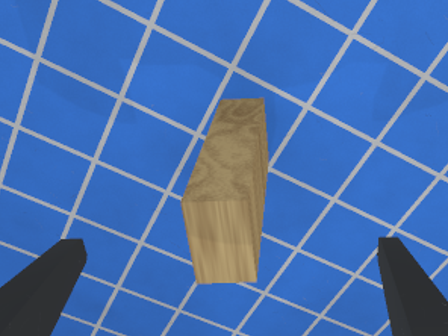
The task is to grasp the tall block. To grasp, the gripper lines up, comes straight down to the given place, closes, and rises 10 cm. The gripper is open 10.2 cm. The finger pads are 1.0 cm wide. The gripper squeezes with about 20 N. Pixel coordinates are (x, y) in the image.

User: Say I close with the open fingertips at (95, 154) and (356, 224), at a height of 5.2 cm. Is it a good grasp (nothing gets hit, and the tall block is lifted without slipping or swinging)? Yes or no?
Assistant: Yes
